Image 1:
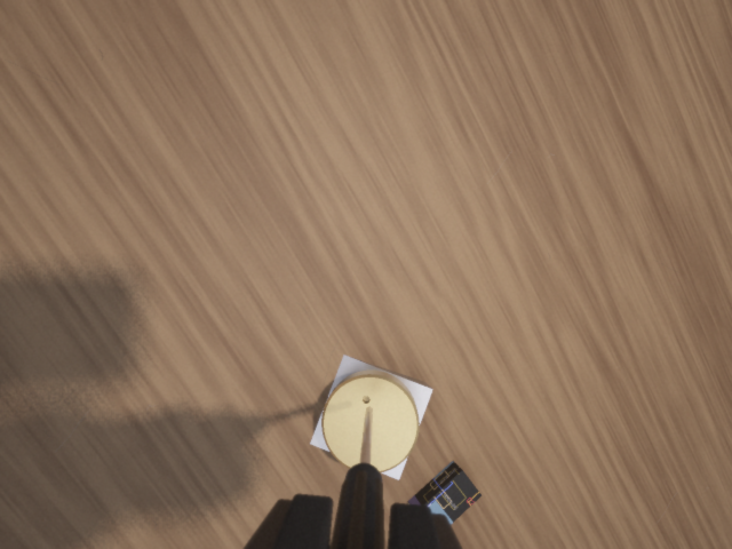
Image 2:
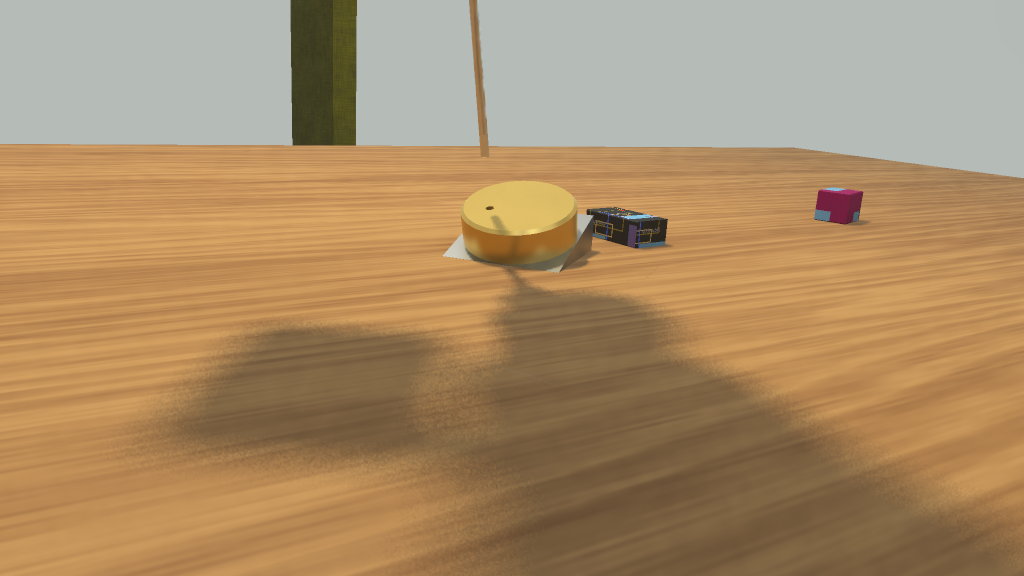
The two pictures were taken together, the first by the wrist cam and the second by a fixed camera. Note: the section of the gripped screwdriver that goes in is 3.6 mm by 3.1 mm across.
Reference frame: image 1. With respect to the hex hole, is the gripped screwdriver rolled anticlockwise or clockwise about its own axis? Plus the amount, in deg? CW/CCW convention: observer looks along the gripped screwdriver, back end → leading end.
Unclear from this view: somewhere between 13° clockwise and 26° anticlockwise. A closer look or another angle would help.

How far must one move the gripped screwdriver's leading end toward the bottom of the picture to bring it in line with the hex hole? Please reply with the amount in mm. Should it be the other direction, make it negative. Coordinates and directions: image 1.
0.4

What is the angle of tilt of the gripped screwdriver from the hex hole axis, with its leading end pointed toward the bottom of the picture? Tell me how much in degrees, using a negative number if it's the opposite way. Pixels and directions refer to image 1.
0

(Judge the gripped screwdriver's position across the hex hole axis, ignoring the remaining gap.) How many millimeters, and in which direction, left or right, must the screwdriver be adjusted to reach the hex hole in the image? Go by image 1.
2.5 mm, left

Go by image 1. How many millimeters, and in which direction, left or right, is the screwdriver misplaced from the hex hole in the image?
2.5 mm, right

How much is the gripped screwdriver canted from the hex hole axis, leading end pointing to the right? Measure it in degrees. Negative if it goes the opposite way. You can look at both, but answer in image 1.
-1
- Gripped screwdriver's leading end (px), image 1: (369, 410)
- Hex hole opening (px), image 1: (366, 399)
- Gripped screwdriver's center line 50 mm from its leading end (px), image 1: (366, 445)
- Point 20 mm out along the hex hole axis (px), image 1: (364, 409)
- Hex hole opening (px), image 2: (489, 207)
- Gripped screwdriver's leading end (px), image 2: (485, 156)
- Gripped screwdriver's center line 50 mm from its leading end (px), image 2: (475, 33)
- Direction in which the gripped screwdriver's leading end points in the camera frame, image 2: [0.05, 0.85, 0.52]
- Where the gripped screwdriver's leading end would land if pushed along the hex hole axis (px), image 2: (488, 205)
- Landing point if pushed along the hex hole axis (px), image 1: (371, 399)
